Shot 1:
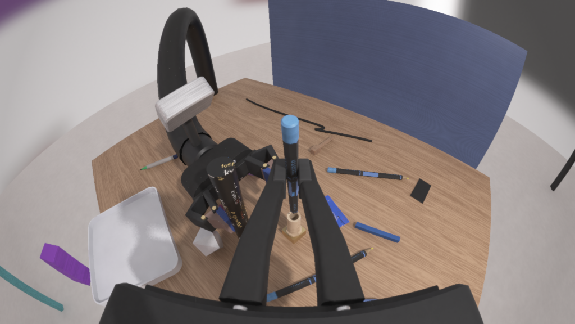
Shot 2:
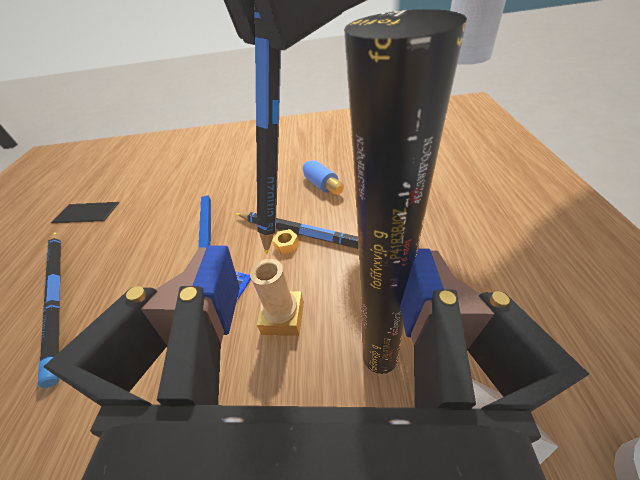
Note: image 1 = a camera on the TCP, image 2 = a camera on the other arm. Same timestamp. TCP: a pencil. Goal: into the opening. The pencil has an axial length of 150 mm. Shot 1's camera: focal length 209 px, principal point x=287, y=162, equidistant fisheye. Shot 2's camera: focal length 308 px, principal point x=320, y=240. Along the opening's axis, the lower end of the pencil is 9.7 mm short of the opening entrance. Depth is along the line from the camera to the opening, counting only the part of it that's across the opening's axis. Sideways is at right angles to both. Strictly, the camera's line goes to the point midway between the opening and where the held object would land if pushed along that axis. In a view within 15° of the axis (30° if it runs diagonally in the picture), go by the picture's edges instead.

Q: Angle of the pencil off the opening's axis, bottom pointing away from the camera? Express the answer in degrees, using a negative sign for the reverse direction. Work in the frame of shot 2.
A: -5
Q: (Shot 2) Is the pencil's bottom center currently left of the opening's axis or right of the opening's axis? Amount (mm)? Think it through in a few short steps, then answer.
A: Bottom at x=266, y=254, opening at x=266, y=271
Gap along the axis ≈ 9.7 mm
Pushed straight in, it lands at x=271, y=266
Its miss has a component of 5.9 px right
Scale that way ≈ 2.02 px/mm
Offset = 5.9 / 2.02 = 2.9 mm
=> 2.9 mm right
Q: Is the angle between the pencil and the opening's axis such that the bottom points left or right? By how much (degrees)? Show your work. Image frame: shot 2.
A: Bottom at x=266, y=254
50 mm back along its center line: x=267, y=153
If it were straight, that would be at x=235, y=163
The difference has a component of 34.1 px right
At about 2.64 px/mm, that's 34.1 / 2.64 = 12.9 mm
Its rear end leans asin(12.9 / 50) = 15° that way, so its bottom points left
=> 15 degrees left
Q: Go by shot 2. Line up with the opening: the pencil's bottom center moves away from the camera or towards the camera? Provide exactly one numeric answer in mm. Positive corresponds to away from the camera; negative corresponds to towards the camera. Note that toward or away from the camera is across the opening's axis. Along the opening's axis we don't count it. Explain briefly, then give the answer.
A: Shot 2: bottom at x=266, y=254, opening at x=266, y=271
Shot 1: bottom at x=294, y=213, opening at x=293, y=216
Let g be the gap along the axis, d the offset away from shot 2's camera, and s the offset to the right in shot 2
s ≈ 2.9 mm
In shot 2 it looks 7.8 mm out along the axis: 0.67 g + 0.74 d - 0.01 s = 7.8
In shot 1 it looks 0.6 mm across the axis (right is positive): 0.94 d - 0.35 s = 0.6
Solving: g = 9.8 mm, d = 1.7 mm
=> -1.7
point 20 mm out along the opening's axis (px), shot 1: x=293, y=206
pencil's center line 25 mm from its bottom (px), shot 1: x=294, y=206
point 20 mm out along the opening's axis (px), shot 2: x=256, y=243
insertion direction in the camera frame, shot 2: [0.11, 0.70, 0.70]
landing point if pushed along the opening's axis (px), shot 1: x=294, y=218
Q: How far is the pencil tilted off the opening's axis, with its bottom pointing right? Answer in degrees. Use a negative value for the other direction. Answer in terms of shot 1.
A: 1
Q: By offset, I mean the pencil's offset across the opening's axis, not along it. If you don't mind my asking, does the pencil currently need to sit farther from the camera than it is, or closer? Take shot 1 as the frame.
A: farther
